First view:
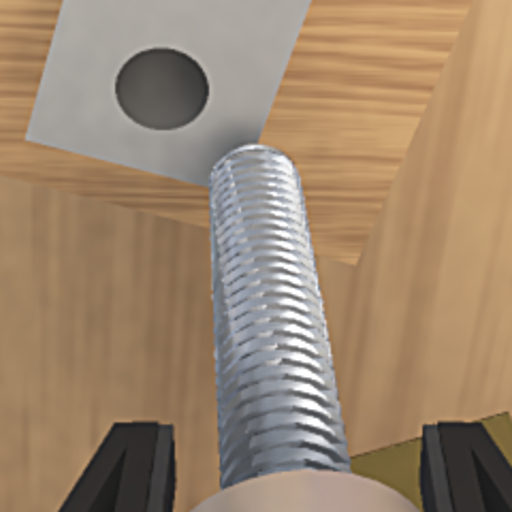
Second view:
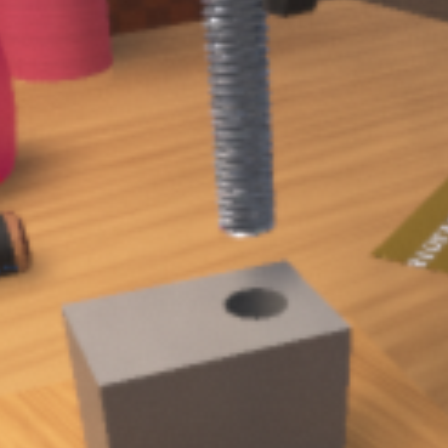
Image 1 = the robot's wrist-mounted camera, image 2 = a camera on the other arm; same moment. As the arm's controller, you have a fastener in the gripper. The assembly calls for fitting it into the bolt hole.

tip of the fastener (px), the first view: [254, 180]
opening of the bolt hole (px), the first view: [162, 89]
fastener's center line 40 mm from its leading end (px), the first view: [280, 420]
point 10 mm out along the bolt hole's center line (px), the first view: [156, 127]
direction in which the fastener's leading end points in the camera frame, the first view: [-0.08, -0.39, 0.92]
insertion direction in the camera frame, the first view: [-0.04, -0.39, 0.92]
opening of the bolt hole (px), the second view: [255, 303]
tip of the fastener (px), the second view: [247, 227]
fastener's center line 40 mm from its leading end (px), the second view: [235, 12]
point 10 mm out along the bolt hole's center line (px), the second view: [255, 257]
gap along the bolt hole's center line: 9 mm
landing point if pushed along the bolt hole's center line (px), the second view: [248, 269]
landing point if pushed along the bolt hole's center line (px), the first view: [253, 142]
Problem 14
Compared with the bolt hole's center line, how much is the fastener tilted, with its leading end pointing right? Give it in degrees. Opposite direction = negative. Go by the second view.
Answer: +2
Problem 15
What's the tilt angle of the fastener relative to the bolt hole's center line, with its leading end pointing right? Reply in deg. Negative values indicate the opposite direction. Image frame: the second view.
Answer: +2
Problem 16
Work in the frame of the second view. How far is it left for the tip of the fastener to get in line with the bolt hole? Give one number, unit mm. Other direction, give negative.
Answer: -1
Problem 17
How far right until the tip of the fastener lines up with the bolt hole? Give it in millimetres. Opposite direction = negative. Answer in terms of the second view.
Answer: +1
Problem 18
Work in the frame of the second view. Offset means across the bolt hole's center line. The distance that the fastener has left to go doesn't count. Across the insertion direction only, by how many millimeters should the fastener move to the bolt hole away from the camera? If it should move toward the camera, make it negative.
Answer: -15 mm
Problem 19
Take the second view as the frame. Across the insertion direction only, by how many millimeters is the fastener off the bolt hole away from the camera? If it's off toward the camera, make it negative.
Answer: +15 mm
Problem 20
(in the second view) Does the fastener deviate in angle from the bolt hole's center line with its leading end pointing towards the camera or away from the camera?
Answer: towards
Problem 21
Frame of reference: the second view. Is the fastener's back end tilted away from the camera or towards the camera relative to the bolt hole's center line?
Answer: away
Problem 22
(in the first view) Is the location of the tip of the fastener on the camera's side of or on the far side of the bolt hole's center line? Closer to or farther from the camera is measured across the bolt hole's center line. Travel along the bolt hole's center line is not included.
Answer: far side
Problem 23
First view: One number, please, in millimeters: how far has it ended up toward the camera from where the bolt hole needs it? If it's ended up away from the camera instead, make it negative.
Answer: -7 mm
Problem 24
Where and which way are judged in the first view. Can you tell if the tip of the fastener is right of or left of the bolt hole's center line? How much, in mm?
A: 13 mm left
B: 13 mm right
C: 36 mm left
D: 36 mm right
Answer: B
